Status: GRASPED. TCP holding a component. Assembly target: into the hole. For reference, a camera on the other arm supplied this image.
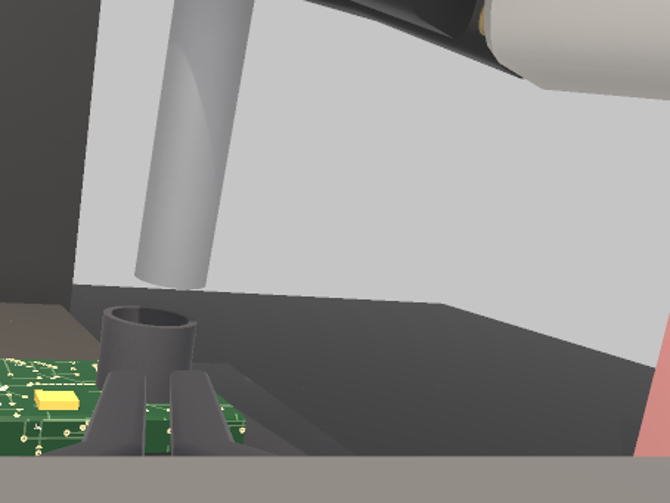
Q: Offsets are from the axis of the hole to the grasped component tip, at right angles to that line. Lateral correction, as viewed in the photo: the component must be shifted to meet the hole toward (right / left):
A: Left
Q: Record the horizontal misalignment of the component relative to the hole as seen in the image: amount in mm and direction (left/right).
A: 3.4 mm right
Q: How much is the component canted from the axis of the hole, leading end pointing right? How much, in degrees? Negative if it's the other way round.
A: -2
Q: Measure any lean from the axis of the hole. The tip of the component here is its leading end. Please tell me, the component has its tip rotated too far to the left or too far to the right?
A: Too far to the left.
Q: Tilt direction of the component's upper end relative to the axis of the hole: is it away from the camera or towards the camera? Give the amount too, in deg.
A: Towards, 4°
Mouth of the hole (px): [150, 316]
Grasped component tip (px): [170, 279]
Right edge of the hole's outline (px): [189, 321]
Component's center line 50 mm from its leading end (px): [206, 49]
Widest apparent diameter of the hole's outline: 78 px
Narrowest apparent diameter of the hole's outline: 16 px
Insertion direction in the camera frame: [-0.12, 0.98, 0.17]
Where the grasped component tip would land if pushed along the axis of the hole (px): [165, 316]
